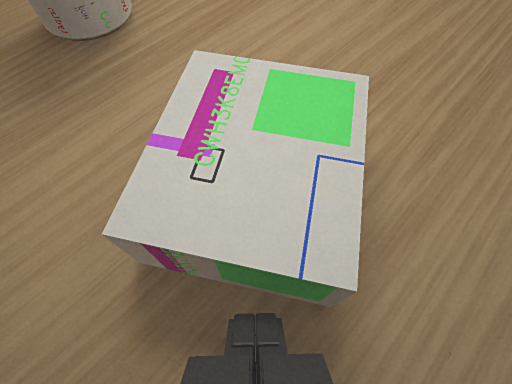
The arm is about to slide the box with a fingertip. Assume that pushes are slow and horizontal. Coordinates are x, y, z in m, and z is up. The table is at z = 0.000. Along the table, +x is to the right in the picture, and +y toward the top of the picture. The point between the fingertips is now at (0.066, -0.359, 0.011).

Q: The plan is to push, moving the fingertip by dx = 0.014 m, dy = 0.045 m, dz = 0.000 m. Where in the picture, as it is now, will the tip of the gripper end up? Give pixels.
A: (283, 237)

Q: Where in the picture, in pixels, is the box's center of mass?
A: (256, 166)

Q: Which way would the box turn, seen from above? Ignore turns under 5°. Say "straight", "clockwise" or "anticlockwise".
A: anticlockwise

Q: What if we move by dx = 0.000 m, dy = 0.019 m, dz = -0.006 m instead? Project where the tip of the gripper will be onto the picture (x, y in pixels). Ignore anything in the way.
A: (255, 291)
